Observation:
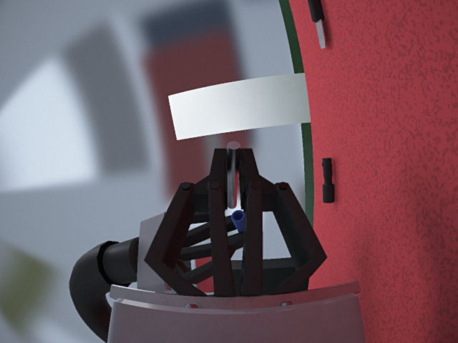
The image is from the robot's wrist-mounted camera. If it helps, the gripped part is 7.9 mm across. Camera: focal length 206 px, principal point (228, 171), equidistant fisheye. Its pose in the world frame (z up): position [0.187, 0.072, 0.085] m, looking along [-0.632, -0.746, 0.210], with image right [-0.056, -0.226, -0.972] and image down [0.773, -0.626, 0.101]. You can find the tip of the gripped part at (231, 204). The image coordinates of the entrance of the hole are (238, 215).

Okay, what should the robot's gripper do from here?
Tilt the gripped part's rear end 15° to the left, pivoting on its tip. Shift the gripped part 1.0 mm to the right and 1.3 mm toward the viewer. Then push it straight in.

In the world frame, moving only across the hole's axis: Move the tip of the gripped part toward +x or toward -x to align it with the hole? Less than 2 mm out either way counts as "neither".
neither

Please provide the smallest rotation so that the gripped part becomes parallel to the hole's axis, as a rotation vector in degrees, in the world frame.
[14, 0, -5]

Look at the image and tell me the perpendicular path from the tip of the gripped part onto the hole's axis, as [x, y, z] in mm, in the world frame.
[0.8, 0.0, -1.5]

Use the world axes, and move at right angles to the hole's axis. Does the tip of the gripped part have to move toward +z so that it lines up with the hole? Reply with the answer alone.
no
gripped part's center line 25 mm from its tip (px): (232, 184)
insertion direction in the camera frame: [0.23, 0.63, 0.74]
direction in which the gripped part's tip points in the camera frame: [-0.01, 0.70, 0.72]
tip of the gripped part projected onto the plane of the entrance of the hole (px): (236, 215)
